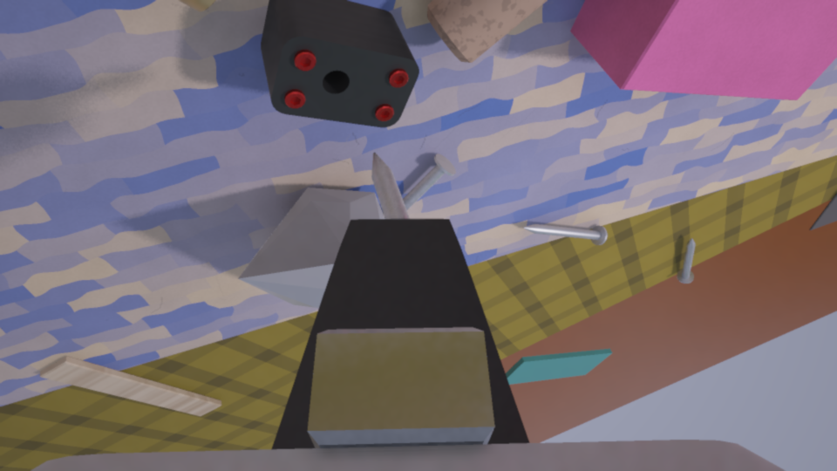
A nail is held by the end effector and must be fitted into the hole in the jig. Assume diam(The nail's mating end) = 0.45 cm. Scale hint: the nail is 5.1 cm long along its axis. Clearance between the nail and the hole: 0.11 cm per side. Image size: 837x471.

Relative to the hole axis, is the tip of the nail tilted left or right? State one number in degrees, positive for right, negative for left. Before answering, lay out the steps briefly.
Tip at (374, 153)
10 mm back along its center line: (385, 185)
If it were straight, that would be at (385, 185)
The difference has a component of 0.0 px right
At about 4.86 px/mm, that's 0.0 / 4.86 = 0.0 mm
Its tail end leans asin(0.0 / 10) = 0° that way
Answer: 0
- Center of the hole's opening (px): (336, 82)
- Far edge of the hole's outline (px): (339, 93)
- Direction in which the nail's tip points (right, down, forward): [-0.29, -0.76, 0.59]
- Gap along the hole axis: 27.9 mm
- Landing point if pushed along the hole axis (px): (347, 78)
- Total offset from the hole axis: 3.1 mm
